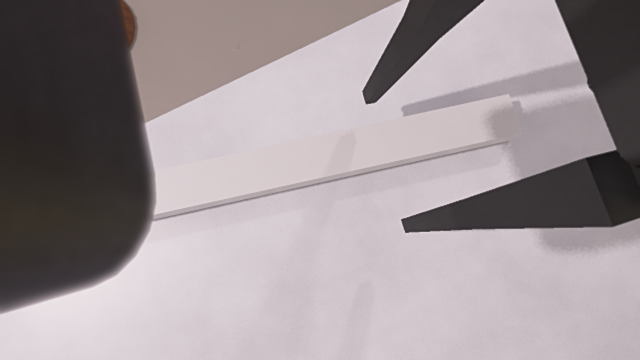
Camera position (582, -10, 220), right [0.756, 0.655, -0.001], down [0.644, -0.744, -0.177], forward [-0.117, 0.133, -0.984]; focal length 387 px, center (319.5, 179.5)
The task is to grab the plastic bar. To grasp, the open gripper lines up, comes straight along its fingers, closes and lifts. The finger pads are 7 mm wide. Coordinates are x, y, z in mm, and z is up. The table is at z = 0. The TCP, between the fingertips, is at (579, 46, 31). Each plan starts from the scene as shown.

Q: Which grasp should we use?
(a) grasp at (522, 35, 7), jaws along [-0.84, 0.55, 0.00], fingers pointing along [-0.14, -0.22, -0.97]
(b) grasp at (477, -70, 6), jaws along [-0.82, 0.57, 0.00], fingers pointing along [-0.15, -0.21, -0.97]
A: (b)
